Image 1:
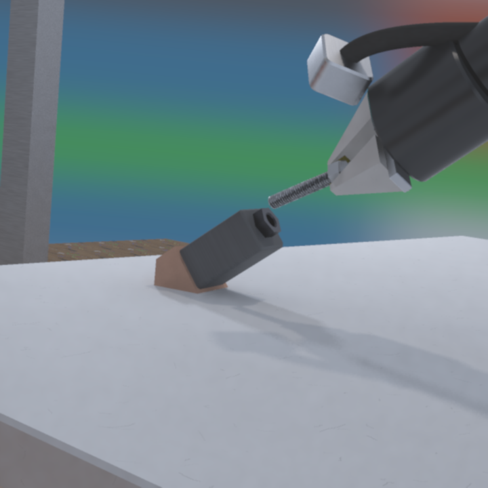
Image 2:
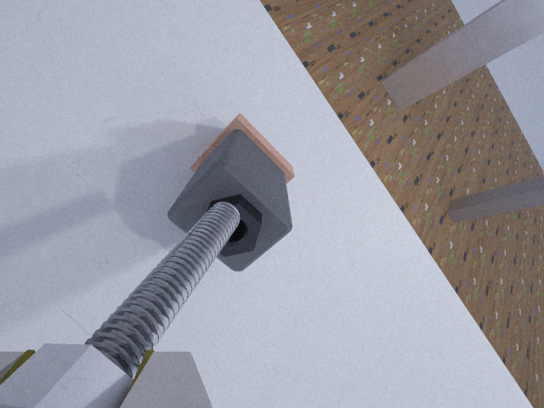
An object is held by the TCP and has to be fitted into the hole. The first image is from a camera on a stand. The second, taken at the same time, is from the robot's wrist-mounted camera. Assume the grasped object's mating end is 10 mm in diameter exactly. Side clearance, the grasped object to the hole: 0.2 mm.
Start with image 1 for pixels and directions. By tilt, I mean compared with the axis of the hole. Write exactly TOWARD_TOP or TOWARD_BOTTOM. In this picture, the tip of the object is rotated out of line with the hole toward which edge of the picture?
TOWARD_TOP
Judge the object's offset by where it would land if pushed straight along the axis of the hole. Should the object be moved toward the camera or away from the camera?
away from the camera
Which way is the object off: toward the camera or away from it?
Toward the camera, 6.3 mm.
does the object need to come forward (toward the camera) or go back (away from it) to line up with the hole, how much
back, 6.3 mm
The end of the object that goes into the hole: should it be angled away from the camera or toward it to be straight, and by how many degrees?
Toward the camera, 11°
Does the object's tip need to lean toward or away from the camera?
It needs to lean toward the camera.
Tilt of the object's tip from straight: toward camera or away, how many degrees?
Away, 11°
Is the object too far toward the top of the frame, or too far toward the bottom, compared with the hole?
Too far toward the top
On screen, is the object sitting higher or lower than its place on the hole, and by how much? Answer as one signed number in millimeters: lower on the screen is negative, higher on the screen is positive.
+10.0 mm
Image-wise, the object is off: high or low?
High
